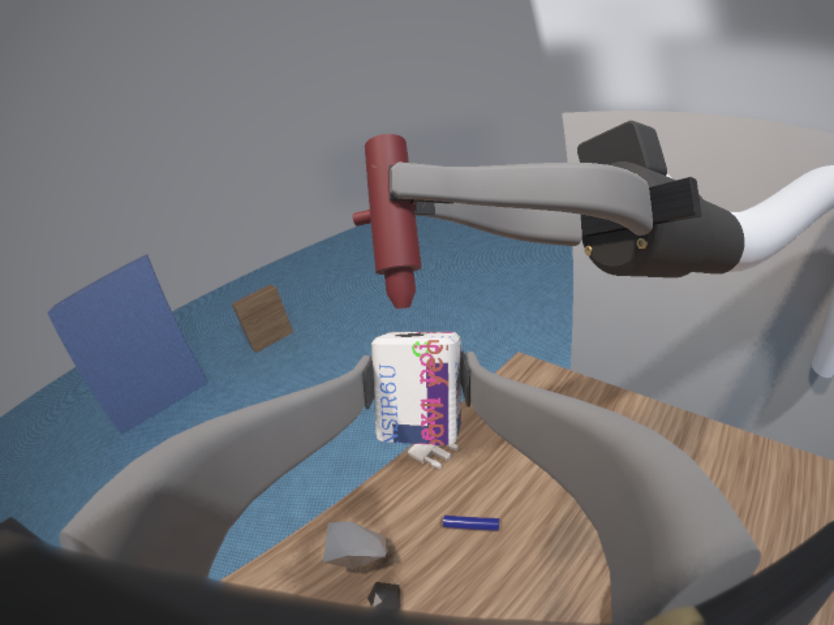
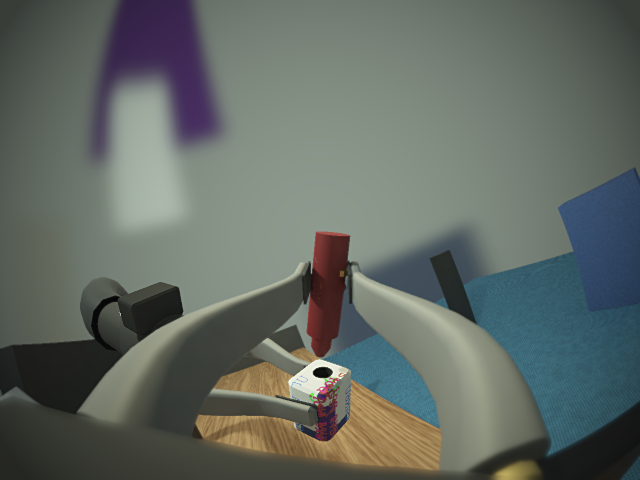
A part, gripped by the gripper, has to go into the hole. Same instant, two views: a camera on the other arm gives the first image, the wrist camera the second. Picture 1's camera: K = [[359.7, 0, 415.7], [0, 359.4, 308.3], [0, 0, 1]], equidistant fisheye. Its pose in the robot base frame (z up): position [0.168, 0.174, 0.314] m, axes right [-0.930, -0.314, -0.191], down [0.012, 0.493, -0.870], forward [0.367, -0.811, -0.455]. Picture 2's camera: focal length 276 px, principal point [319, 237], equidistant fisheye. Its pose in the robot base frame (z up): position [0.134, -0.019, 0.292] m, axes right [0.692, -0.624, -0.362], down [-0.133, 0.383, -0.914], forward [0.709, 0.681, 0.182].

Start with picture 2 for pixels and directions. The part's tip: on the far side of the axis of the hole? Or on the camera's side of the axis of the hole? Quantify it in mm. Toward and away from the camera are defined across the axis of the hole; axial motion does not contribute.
far side, 2.3 mm
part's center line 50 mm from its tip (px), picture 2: [331, 250]
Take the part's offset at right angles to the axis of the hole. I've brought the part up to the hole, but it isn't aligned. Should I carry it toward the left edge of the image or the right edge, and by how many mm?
The right edge, 0.9 mm
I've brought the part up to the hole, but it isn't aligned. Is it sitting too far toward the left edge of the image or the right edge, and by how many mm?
The left edge, 0.9 mm
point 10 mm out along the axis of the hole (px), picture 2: [321, 355]
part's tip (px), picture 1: [402, 308]
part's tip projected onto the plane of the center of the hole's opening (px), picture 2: [320, 369]
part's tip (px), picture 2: [319, 355]
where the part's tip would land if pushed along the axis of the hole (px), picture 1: [403, 335]
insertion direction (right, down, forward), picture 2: [0.04, 0.99, 0.15]
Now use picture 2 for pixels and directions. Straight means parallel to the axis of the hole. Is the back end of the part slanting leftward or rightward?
It slants rightward.
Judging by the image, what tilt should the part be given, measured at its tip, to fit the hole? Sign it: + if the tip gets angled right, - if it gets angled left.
8°
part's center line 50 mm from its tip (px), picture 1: [387, 162]
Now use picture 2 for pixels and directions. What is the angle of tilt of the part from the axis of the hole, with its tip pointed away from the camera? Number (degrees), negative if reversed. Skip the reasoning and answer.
-2
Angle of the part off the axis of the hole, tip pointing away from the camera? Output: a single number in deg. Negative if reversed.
-2
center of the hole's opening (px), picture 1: [409, 335]
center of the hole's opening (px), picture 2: [322, 372]
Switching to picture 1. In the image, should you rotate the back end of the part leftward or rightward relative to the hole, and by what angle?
Rightward, 5°
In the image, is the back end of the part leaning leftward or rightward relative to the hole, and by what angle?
Leftward, 5°
